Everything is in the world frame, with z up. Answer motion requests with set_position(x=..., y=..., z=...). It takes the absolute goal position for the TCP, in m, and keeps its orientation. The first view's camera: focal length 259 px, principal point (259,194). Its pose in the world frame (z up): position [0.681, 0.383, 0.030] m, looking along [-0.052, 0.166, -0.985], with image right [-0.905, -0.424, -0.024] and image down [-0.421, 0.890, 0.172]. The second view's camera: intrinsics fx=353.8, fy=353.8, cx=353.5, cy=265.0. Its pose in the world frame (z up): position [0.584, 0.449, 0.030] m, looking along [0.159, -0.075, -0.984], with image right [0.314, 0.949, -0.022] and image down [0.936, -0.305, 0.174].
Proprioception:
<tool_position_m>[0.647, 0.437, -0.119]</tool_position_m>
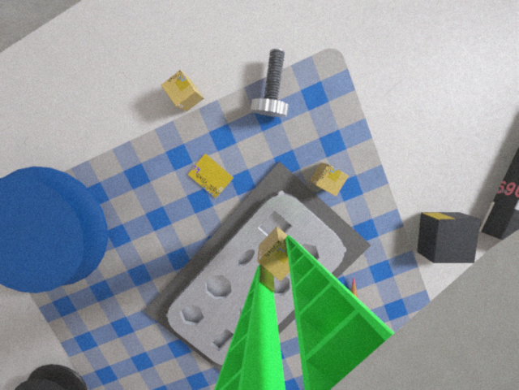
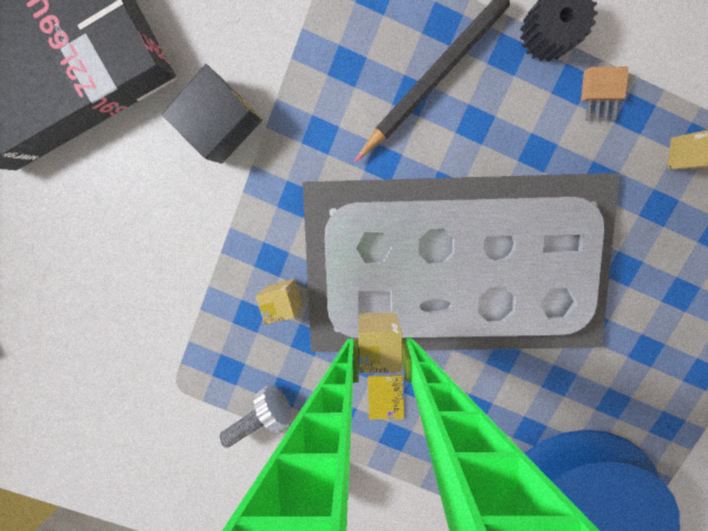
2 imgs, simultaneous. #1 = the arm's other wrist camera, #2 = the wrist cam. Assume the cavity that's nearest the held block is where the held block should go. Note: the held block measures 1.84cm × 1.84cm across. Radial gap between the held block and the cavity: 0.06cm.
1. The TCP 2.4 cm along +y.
set_position(x=0.647, y=0.461, z=-0.119)
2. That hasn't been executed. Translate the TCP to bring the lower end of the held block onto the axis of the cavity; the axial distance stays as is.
set_position(x=0.647, y=0.437, z=-0.119)
